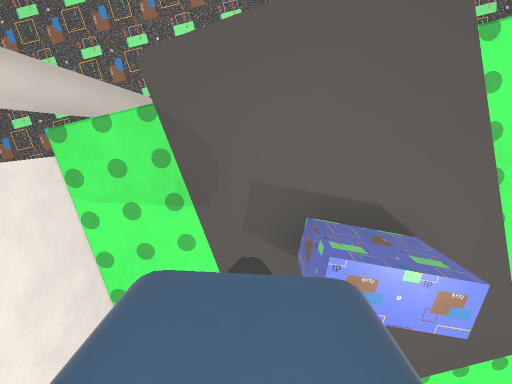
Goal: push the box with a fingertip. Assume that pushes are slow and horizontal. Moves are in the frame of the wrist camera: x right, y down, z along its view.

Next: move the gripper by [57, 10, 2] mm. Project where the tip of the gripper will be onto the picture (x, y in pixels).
[338, 275]

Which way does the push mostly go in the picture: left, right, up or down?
right

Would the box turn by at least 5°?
No.
